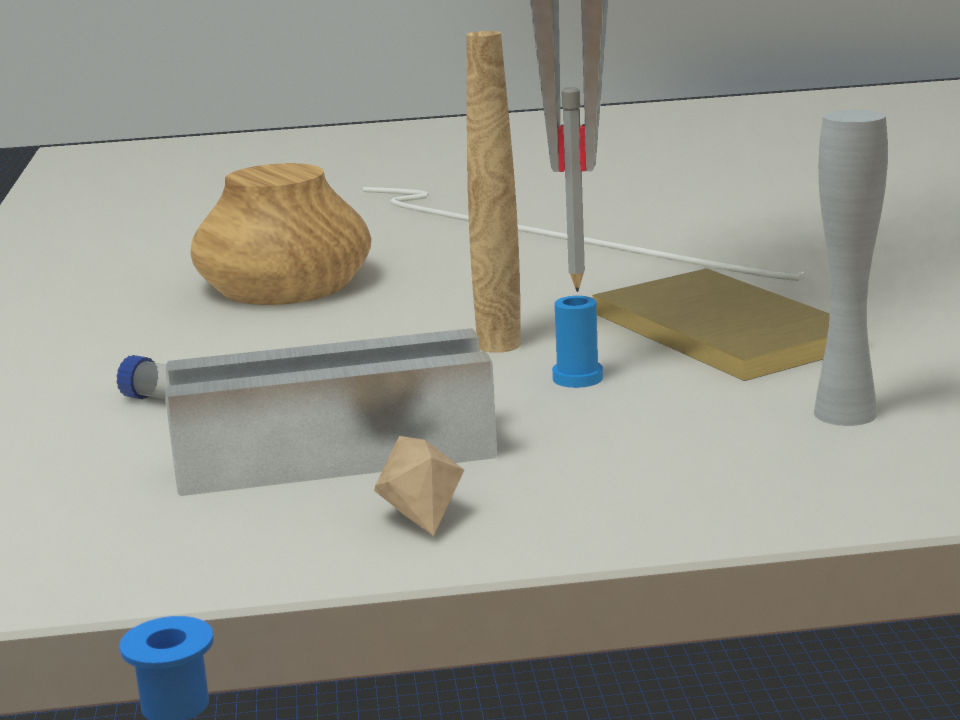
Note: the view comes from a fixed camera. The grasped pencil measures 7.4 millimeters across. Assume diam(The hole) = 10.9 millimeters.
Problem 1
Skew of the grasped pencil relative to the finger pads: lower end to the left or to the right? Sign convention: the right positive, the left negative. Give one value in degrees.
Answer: 0
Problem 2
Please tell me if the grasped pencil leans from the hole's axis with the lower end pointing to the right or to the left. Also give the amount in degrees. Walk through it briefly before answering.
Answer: Lower end at [577, 291]
50 mm back along its center line: [573, 175]
If it were straight, that would be at [573, 175]
The difference has a component of 0.2 px to the left
At about 2.44 px/mm, that's 0.2 / 2.44 = 0.1 mm
Its top leans asin(0.1 / 50) = 0° that way
So: 0 degrees
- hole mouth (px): [575, 301]
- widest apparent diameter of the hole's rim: 26 px
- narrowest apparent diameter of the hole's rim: 8 px
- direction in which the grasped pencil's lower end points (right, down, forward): [0.05, 0.94, 0.34]
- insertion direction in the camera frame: [0.05, 0.94, 0.34]
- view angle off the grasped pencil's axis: 72 degrees
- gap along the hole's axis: 4.5 mm
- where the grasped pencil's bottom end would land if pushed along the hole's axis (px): [577, 301]
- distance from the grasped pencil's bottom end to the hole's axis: 1.1 mm
